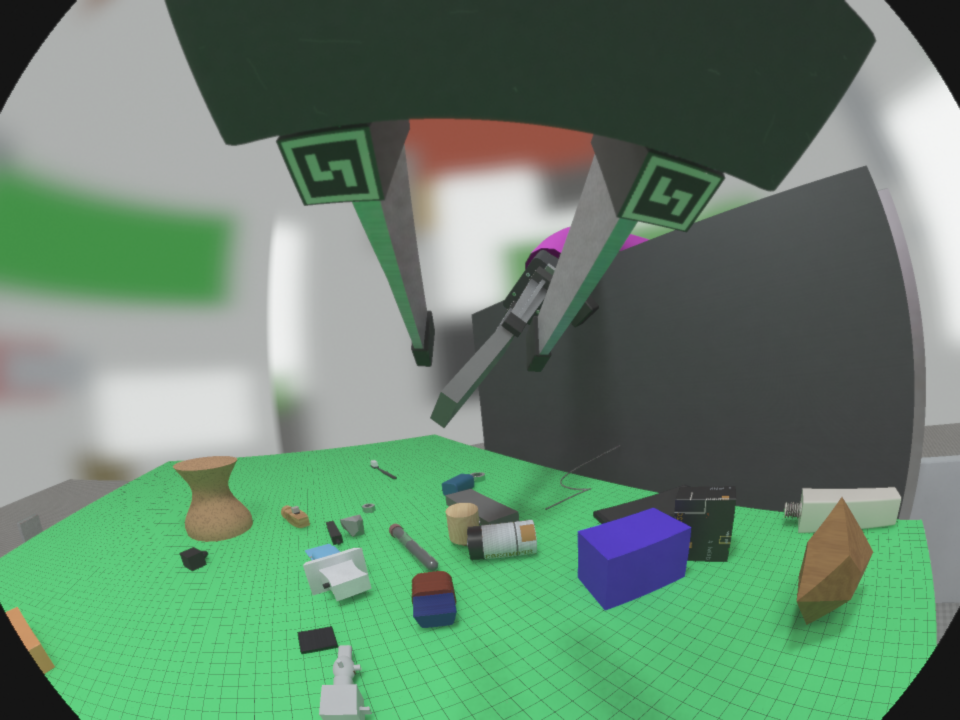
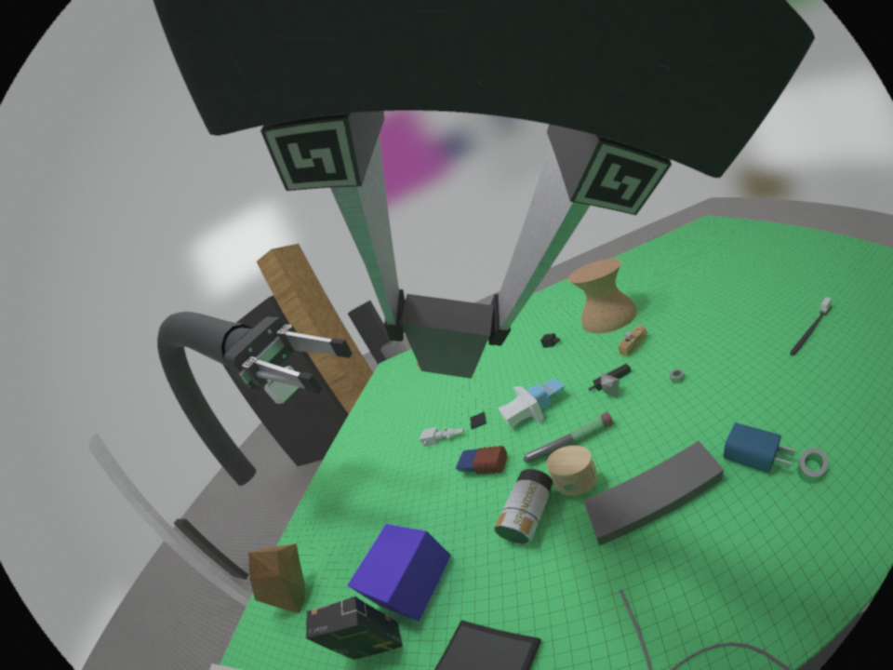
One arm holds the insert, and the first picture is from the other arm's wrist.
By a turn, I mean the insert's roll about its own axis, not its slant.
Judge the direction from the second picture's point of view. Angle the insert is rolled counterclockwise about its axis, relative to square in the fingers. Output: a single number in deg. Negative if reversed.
-7
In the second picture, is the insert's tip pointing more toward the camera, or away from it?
Away
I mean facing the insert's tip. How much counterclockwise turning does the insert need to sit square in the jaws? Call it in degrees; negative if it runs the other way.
-7
